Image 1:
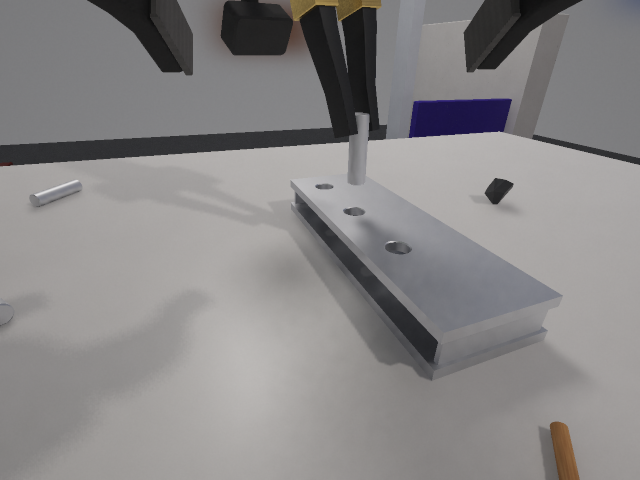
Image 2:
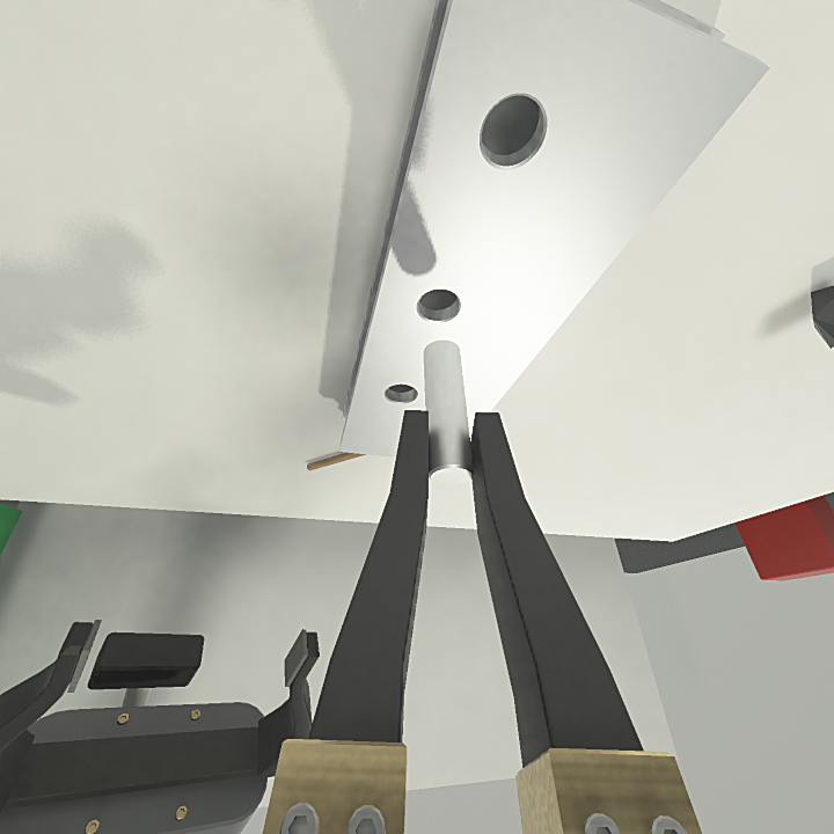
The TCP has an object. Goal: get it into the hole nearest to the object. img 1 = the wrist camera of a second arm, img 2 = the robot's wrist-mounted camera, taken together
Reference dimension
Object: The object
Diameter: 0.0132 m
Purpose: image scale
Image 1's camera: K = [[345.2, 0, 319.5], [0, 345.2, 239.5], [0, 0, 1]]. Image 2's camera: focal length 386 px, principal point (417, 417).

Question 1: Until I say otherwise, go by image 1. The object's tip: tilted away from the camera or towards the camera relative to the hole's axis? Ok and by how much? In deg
1 degree towards
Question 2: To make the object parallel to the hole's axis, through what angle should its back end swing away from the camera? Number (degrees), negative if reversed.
-1
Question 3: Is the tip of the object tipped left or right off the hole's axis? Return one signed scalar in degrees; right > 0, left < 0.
+1
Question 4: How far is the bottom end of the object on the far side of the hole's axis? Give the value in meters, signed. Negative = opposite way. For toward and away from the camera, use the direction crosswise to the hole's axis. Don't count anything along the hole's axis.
-0.0002
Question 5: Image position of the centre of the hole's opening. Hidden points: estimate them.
(354, 211)
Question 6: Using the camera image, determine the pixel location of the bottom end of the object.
(356, 183)
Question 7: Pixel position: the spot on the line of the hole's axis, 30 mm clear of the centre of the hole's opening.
(356, 173)
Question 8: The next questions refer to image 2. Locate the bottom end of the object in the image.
(441, 351)
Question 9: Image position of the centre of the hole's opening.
(438, 306)
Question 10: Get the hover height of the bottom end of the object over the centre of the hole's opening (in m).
0.0227
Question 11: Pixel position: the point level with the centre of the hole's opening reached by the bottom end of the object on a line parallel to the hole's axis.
(438, 307)
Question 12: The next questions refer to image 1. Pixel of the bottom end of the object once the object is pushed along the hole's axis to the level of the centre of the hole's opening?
(354, 211)
